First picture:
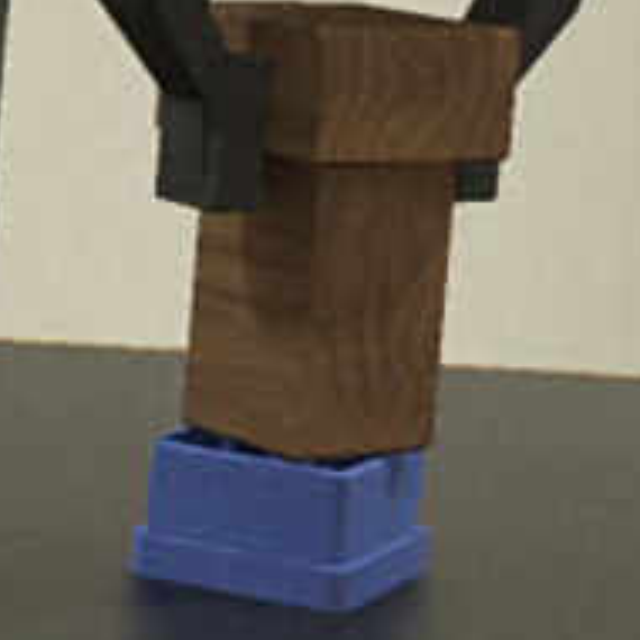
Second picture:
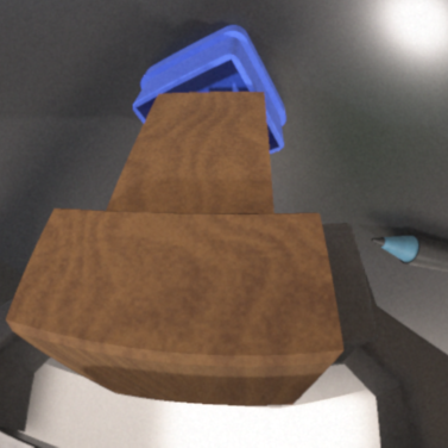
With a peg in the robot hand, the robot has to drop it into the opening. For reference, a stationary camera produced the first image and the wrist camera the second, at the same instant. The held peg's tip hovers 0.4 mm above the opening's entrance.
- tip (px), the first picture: (306, 439)
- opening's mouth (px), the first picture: (290, 439)
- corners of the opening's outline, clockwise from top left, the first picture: (159, 439), (242, 408), (417, 439), (341, 472)
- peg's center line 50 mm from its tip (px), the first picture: (331, 143)
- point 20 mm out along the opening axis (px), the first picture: (300, 322)
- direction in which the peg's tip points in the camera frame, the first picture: [-0.08, 0.99, 0.13]
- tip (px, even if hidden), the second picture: (214, 133)
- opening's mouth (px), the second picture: (209, 127)
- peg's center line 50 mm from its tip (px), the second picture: (194, 281)
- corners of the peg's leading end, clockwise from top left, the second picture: (164, 95), (259, 93), (258, 167), (177, 168)
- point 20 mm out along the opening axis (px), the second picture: (200, 171)
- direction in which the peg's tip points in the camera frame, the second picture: [-0.01, -0.64, 0.77]
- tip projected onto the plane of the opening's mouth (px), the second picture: (214, 133)
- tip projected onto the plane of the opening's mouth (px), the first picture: (306, 441)

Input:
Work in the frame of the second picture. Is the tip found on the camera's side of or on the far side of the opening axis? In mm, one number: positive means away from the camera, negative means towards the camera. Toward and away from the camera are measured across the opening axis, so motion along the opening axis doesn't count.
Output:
+1.9

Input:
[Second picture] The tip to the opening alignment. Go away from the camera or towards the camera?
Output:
towards

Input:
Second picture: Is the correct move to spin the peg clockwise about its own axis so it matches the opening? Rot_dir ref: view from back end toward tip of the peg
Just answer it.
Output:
no

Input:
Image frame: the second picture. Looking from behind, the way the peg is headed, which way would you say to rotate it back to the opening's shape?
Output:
Counterclockwise.

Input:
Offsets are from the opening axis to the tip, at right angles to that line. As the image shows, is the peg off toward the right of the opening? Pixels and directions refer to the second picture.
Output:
Yes

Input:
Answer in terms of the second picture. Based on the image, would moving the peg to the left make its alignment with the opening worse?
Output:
No

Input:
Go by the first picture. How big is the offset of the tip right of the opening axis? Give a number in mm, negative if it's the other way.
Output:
+2.6

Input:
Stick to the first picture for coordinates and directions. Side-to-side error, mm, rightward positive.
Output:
2.6 mm
